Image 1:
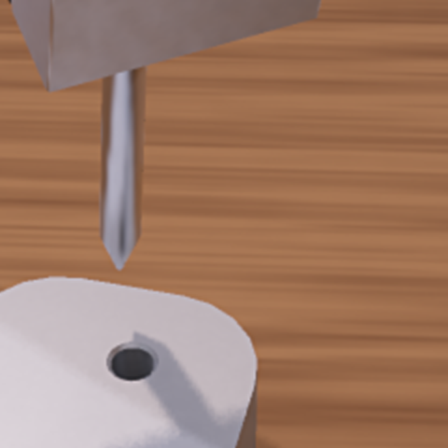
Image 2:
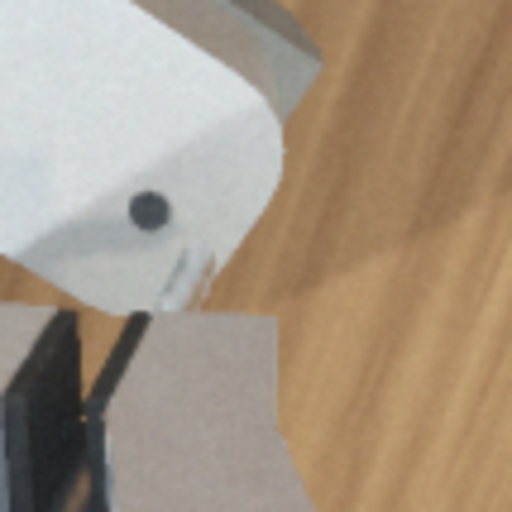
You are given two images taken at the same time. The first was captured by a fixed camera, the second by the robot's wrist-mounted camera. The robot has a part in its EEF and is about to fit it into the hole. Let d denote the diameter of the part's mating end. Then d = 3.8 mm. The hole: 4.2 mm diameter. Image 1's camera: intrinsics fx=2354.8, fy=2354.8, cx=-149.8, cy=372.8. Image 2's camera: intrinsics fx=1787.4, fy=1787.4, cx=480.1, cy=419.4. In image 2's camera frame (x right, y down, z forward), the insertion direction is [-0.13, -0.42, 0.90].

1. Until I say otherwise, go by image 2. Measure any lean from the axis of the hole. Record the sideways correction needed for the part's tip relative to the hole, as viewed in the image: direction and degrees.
Left, 8°
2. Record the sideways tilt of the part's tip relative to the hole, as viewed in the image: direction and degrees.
Right, 8°
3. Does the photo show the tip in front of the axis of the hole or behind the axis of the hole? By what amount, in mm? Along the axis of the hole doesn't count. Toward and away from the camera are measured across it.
0 mm
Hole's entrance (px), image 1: (132, 361)
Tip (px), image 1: (119, 267)
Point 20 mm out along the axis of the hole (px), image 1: (125, 216)
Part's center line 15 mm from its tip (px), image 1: (121, 172)
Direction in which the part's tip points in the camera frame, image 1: [0.08, 0.53, 0.84]
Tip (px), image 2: (207, 245)
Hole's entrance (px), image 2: (149, 213)
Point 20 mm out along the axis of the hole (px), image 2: (140, 282)
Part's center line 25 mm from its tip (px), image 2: (161, 340)
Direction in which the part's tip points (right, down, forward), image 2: [0.02, -0.42, 0.91]
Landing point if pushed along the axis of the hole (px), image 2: (207, 222)
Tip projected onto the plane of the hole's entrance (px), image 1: (121, 315)
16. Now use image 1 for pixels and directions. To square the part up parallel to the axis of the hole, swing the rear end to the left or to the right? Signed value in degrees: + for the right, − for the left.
-3
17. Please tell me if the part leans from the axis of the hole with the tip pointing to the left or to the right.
Left
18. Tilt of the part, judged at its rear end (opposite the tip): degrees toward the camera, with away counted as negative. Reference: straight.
8°
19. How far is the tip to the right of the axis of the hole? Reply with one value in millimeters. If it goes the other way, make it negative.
-1
